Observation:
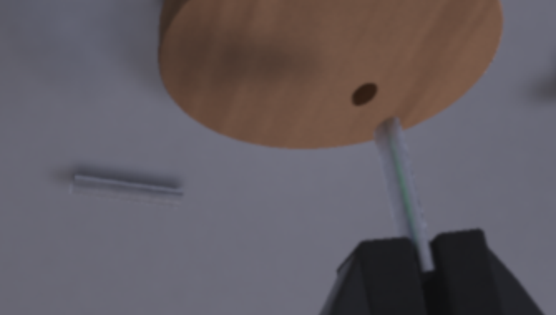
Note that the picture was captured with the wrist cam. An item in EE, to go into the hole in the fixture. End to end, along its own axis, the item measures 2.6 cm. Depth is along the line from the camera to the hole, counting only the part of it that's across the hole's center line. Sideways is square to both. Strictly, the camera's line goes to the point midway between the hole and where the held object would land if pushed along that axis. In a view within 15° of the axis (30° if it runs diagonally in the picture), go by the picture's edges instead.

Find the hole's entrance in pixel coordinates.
(364, 94)
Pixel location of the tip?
(386, 128)
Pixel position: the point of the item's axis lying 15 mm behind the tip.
(406, 211)
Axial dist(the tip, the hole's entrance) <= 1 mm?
No
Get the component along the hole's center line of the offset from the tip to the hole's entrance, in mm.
11.4
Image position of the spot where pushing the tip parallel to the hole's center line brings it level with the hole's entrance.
(376, 71)
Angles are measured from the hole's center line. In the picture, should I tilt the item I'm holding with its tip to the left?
No
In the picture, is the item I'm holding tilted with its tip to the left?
Yes
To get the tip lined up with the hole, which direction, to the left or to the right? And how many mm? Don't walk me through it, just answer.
2.9 mm left
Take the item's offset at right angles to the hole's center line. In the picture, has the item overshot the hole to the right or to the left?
It has overshot to the right.
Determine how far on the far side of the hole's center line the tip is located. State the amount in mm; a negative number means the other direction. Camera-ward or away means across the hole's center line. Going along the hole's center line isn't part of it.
-6.6
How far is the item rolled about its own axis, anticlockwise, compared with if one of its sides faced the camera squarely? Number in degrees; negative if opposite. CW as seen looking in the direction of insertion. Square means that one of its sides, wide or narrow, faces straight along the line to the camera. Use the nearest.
-27
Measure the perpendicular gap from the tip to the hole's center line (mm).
7.2
